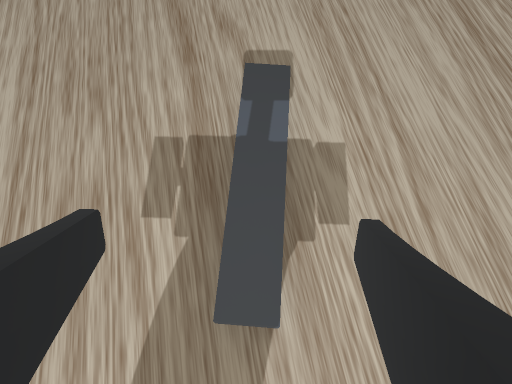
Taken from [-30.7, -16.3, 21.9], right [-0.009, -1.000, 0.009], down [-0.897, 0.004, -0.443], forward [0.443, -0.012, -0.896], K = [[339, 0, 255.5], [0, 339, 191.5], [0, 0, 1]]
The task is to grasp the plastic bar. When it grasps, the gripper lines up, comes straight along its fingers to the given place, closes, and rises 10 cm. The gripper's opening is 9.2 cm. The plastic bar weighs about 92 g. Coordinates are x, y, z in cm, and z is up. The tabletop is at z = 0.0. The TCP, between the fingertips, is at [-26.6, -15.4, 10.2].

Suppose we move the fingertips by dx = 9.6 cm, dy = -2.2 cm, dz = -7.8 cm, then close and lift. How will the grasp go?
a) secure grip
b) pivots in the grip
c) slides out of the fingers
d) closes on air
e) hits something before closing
d
